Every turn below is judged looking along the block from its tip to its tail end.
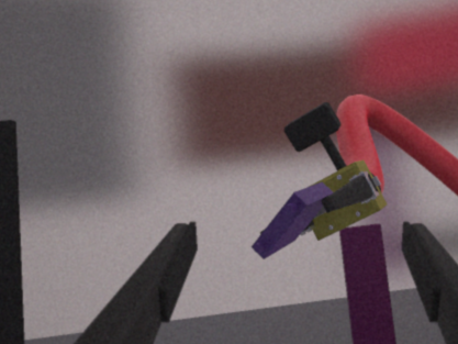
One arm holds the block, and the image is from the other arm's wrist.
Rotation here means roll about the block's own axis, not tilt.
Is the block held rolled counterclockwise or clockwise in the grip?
Counterclockwise
